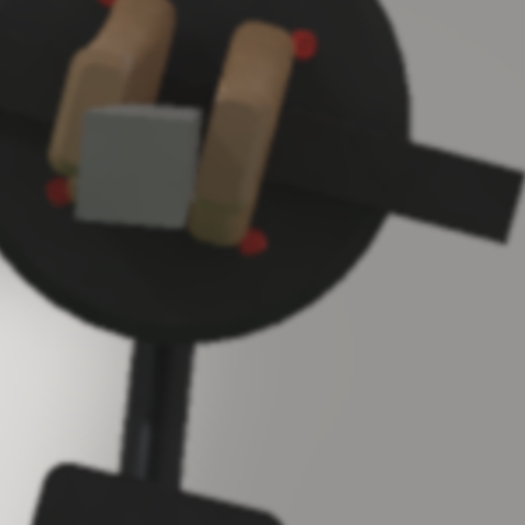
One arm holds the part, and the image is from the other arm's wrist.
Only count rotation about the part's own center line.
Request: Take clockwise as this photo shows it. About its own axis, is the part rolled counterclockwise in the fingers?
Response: yes
